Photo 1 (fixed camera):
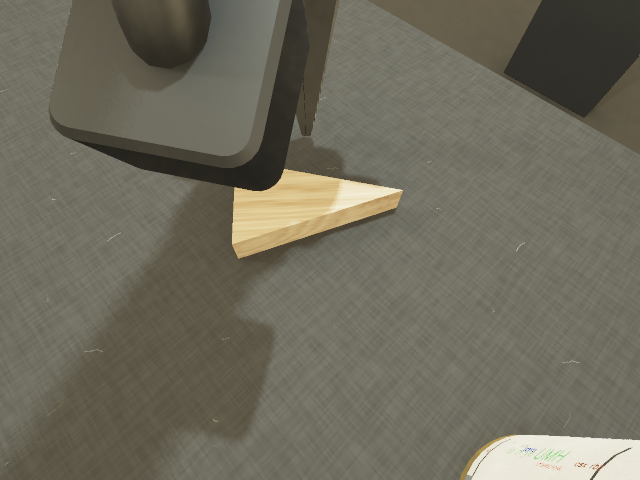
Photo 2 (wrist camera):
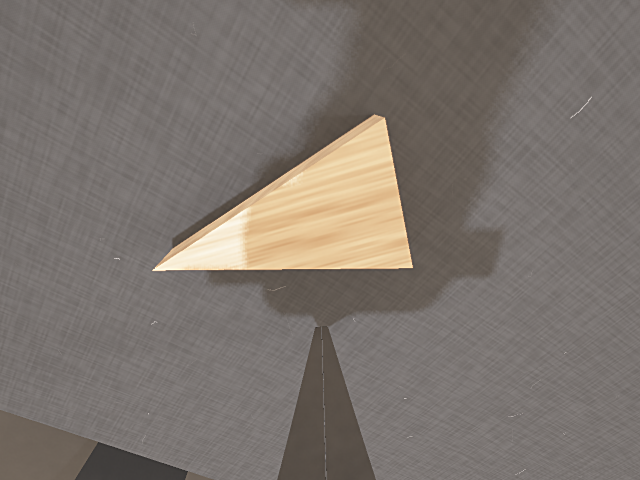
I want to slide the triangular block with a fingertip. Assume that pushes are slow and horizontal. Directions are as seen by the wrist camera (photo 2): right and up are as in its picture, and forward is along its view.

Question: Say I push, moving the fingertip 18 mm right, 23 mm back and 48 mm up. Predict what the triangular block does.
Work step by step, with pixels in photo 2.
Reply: The push goes from [321, 336] to [374, 218].
In photo 2, it goes mostly up.
The center of mass is at [312, 216].
The push's line passes right of the center of mass.
Pushing up, right of the center of mass, turns it counterclockwise.
Answer: It slides, and turns counterclockwise by about 30° (seen from above).

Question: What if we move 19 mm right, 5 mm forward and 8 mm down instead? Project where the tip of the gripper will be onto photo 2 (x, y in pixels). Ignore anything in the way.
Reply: [363, 350]

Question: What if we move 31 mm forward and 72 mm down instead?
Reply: [321, 453]
